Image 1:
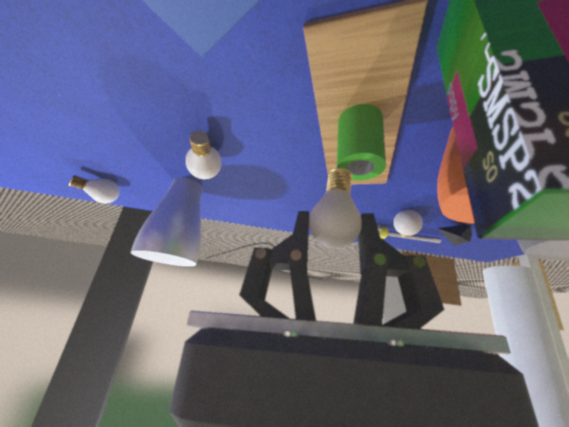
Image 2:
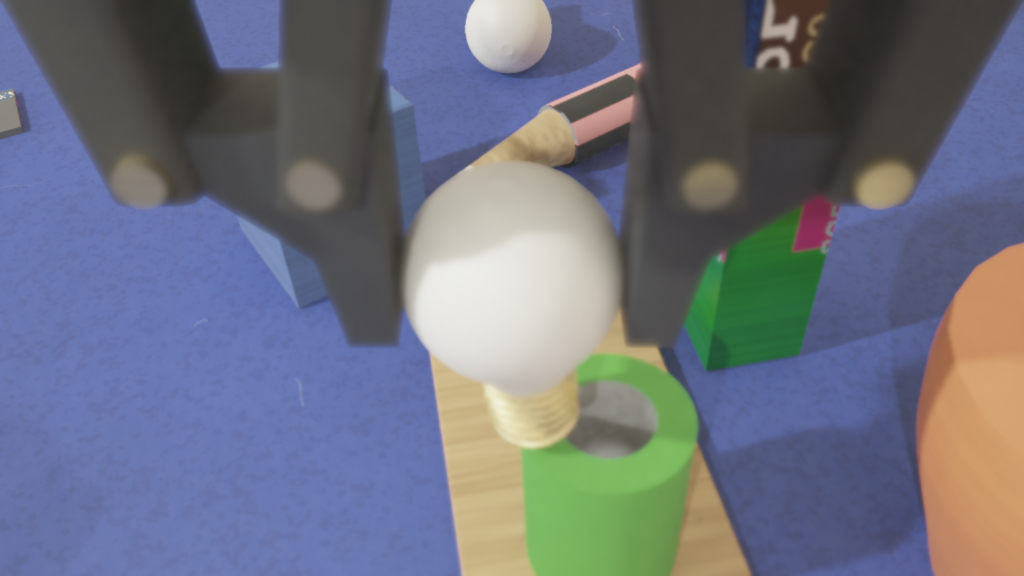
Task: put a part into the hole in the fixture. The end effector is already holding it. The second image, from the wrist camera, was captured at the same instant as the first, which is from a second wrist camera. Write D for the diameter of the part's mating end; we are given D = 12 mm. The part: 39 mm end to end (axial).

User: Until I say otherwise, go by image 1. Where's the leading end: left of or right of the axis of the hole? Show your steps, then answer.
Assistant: Leading end at (340, 173), hole at (360, 168)
Gap along the axis ≈ 3.2 mm
Pushed straight in, it lands at (340, 168)
Its miss has a component of 20.0 px left
Scale that way ≈ 2.03 px/mm
Offset = 20.0 / 2.03 = 9.9 mm
=> Left

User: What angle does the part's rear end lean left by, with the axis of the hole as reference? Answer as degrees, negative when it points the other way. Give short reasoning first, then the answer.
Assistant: Leading end at (340, 173)
30 mm back along its center line: (333, 229)
If it were straight, that would be at (339, 228)
The difference has a component of 5.6 px left
At about 2.19 px/mm, that's 5.6 / 2.19 = 2.6 mm
Its rear end leans asin(2.6 / 30) = 5° that way, so its leading end points right
=> 5

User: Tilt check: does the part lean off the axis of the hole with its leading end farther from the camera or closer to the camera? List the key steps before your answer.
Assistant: If it were straight, the part would be seen about 56° from end-on
It's seen about 61° from end-on
Its rear end leans 61 - 56 = 5° farther from the camera, so its leading end points closer to the camera
=> Closer

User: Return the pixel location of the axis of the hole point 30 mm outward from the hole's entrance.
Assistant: (361, 222)

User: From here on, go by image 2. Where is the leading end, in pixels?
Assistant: (534, 411)

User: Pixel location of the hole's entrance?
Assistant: (607, 418)

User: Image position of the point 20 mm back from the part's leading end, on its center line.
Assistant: (518, 313)

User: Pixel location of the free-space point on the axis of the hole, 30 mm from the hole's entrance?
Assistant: (617, 250)

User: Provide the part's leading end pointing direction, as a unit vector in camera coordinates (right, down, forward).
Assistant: [0.11, 0.67, 0.73]

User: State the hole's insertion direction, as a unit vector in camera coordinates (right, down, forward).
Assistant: [0.04, 0.73, 0.68]

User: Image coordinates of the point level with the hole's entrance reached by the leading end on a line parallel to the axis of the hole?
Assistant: (535, 426)

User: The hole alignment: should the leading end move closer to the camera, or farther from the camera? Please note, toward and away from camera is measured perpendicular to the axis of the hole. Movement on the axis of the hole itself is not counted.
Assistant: Farther

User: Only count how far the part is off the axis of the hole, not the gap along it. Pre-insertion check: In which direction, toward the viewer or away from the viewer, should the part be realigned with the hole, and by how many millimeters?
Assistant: Away from the viewer, 1.6 mm
